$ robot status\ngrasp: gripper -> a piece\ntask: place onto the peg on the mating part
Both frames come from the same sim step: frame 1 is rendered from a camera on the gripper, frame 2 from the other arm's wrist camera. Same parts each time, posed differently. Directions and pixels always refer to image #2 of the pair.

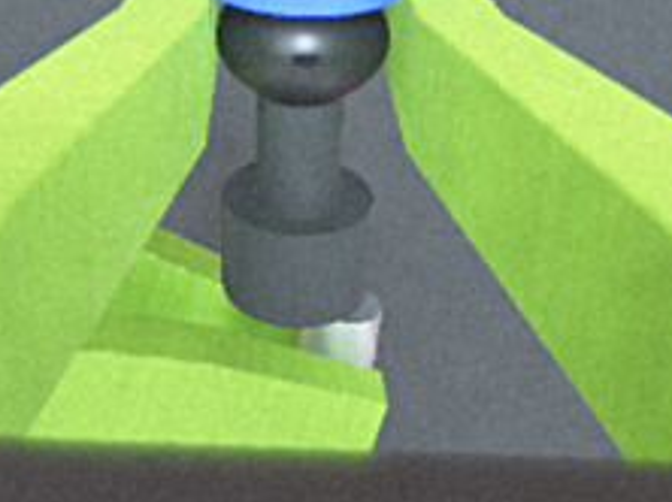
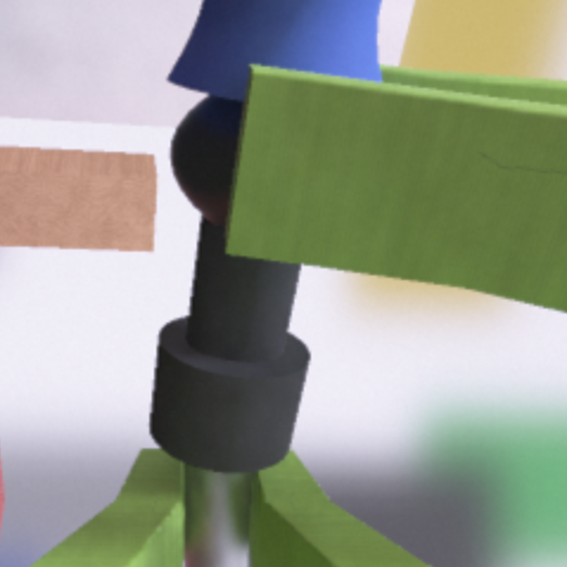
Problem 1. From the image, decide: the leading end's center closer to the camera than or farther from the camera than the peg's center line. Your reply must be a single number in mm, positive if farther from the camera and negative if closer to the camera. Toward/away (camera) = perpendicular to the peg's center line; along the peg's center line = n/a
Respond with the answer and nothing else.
-8
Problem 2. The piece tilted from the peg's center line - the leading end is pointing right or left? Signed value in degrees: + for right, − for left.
-6.9
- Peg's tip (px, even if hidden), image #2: (219, 427)
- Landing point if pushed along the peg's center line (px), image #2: (219, 447)

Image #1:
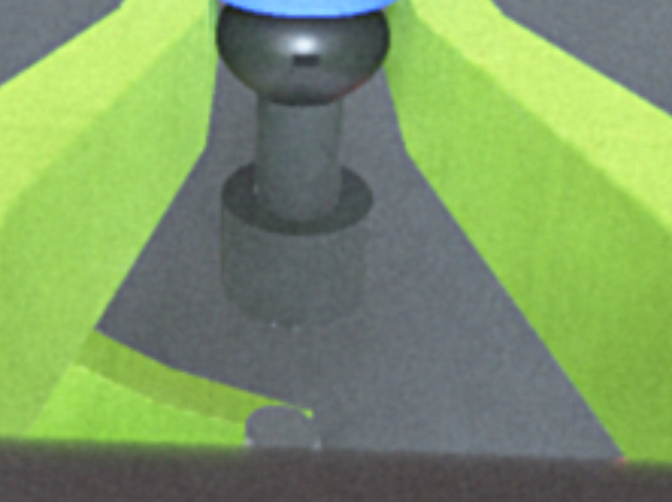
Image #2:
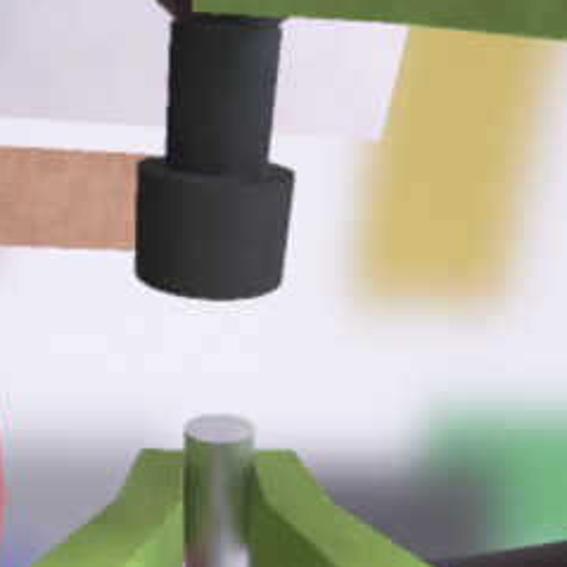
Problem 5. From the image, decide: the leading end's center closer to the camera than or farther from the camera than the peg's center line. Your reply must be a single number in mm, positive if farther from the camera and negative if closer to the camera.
-1
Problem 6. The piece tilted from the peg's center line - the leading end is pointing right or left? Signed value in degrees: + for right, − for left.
-3.2
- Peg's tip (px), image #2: (219, 427)
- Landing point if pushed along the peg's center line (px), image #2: (205, 429)
